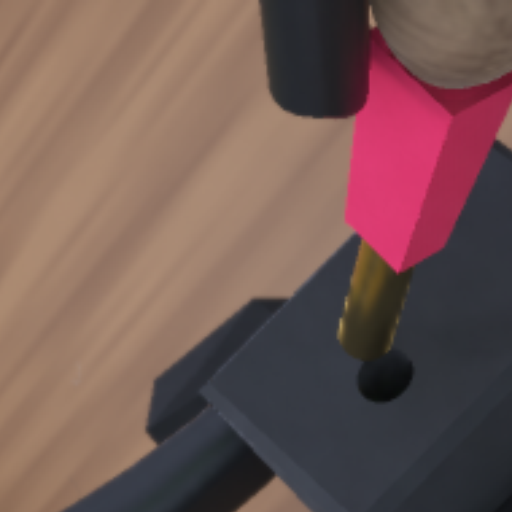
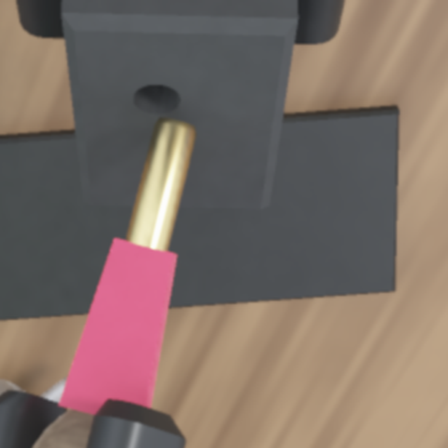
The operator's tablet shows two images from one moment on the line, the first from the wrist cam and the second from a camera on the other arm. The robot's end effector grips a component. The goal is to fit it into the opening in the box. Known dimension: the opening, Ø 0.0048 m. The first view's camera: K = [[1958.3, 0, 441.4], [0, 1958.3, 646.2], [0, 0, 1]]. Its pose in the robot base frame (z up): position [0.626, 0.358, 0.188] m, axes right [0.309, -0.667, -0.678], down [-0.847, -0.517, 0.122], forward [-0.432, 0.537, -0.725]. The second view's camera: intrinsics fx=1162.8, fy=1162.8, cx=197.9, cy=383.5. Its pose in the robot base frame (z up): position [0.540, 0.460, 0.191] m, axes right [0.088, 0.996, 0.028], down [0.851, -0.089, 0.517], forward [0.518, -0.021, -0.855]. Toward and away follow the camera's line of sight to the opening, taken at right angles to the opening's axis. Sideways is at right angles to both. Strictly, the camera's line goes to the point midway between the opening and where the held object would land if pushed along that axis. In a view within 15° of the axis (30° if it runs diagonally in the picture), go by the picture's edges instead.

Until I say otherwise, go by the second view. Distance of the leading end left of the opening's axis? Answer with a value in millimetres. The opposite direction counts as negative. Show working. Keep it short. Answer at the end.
Leading end at (177, 122), opening at (156, 99)
Gap along the axis ≈ 2.3 mm
Pushed straight in, it lands at (177, 103)
Its miss has a component of 21.0 px right
Scale that way ≈ 9.91 px/mm
Offset = 21.0 / 9.91 = 2.1 mm
Answer: -2.1
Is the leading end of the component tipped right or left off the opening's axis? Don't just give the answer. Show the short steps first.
Leading end at (177, 122)
20 mm back along its center line: (129, 315)
If it were straight, that would be at (174, 299)
The difference has a component of 45.7 px left
At about 10.23 px/mm, that's 45.7 / 10.23 = 4.5 mm
Its rear end leans asin(4.5 / 20) = 13° that way, so its leading end points right
Answer: Right
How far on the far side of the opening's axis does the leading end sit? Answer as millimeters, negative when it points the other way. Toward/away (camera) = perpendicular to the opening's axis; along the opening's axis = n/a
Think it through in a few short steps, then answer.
The second view: leading end at (177, 122), opening at (156, 99)
The first view: leading end at (363, 342), opening at (385, 375)
Let g be the gap along the axis, d the offset away from the second view's camera, and s the offset to the right in the second view
s ≈ 2.1 mm
In the second view it looks 2.1 mm out along the axis: 0.8 g + 0.6 d - 0.01 s = 2.1
In the first view it looks 0.2 mm across the axis (right is positive): 0.99 d - 0.17 s = 0.2
Solving: g = 2.2 mm, d = 0.6 mm
Answer: +0.6
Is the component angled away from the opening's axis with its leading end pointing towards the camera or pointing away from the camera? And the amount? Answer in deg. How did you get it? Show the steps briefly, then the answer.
If it were straight, the component would be seen about 54° from end-on
It's seen about 84° from end-on
Its rear end leans 84 - 54 = 30° away from the camera, so its leading end points towards the camera
Answer: Towards, 30 deg
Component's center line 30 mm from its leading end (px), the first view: (443, 58)
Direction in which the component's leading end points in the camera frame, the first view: [-0.21, 0.50, 0.84]
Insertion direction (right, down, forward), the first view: [0.32, 0.34, 0.88]
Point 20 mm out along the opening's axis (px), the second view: (152, 274)
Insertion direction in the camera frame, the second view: [0.01, -0.92, 0.40]
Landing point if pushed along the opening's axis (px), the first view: (373, 356)
